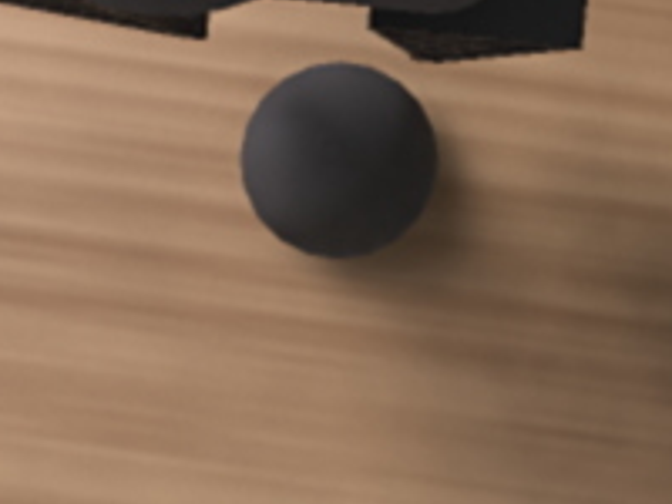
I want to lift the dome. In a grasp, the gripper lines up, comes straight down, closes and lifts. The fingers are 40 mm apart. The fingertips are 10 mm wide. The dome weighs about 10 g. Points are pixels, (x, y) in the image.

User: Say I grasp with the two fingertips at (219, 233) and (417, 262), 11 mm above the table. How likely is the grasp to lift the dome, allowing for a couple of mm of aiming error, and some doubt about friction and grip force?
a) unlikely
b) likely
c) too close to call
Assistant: a
